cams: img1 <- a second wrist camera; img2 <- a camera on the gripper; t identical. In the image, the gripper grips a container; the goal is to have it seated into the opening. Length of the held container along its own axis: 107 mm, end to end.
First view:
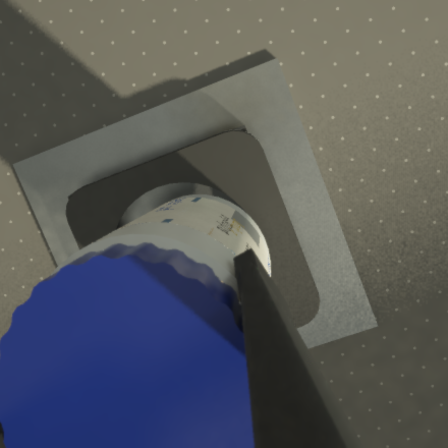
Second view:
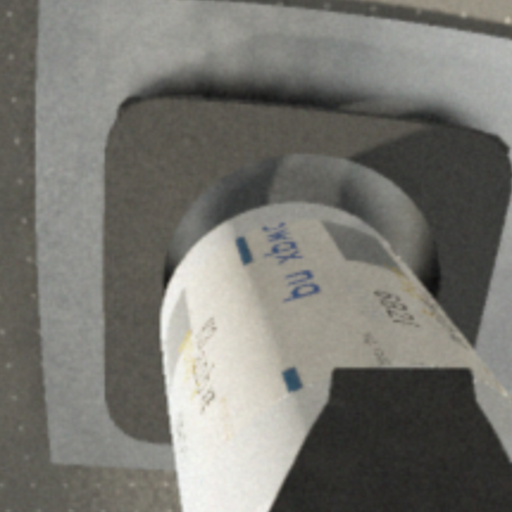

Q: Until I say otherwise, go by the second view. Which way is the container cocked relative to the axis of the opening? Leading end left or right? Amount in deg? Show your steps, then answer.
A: Leading end at [287, 319]
30 mm back along its center line: [313, 382]
If it were straight, that would be at [288, 385]
The difference has a component of 24.5 px right
At about 4.89 px/mm, that's 24.5 / 4.89 = 5.0 mm
Its rear end leans asin(5.0 / 30) = 10° that way, so its leading end points left
So: 10° left
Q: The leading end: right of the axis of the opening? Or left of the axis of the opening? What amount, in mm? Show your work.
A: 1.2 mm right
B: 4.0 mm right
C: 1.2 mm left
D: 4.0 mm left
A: Leading end at [287, 319], opening at [302, 288]
Gap along the axis ≈ 4.8 mm
Pushed straight in, it lands at [286, 310]
Its miss has a component of 16.9 px left
Scale that way ≈ 4.18 px/mm
Offset = 16.9 / 4.18 = 4.0 mm
So: D
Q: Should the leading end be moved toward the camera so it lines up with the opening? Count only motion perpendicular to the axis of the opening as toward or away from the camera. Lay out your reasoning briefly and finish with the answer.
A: The second view: leading end at [287, 319], opening at [302, 288]
The first view: leading end at [200, 262], opening at [185, 256]
Let g be the gap along the axis, d the offset away from the second view's camera, and s the offset to the right in the second view
s ≈ -4.0 mm
In the second view it looks 6.9 mm out along the axis: 0.42 g + 0.91 d + 0.02 s = 6.9
In the first view it looks 1.1 mm out along the axis: 0.38 g - 0.63 d - 0.68 s = 1.1
Solving: g = 4.8 mm, d = 5.5 mm
So: Yes
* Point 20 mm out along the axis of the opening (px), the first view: [181, 275]
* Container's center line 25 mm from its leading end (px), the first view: [190, 279]
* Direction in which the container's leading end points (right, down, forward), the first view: [0.16, 0.01, 0.99]
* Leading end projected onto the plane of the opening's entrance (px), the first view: [201, 258]
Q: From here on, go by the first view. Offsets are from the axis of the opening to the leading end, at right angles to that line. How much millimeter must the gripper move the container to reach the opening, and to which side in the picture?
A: 6.8 mm to the left
